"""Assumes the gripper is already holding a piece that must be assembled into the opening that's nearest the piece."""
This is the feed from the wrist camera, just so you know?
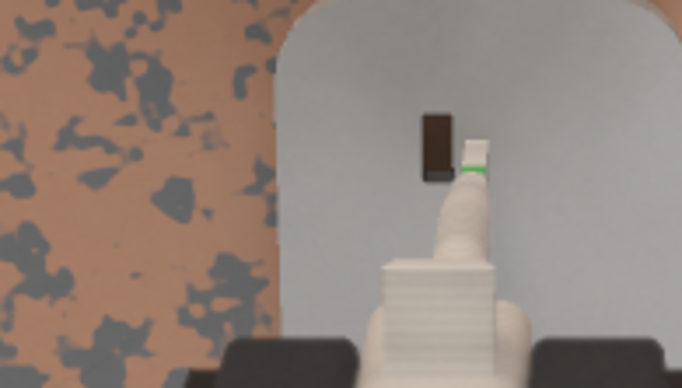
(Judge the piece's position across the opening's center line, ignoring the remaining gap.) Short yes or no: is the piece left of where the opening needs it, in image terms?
No

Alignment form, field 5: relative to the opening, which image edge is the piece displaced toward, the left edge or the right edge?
Right edge

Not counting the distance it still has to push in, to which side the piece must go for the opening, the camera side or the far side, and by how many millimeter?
To the camera side, 1 mm.
